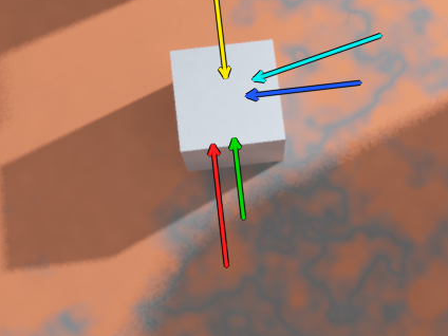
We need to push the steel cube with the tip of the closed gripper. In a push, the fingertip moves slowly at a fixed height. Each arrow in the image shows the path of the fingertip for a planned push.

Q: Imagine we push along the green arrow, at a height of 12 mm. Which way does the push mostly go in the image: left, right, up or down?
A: up

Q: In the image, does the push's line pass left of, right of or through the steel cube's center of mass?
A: Through it

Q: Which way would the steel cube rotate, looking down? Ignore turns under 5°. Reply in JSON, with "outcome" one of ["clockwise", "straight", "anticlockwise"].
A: {"outcome": "straight"}
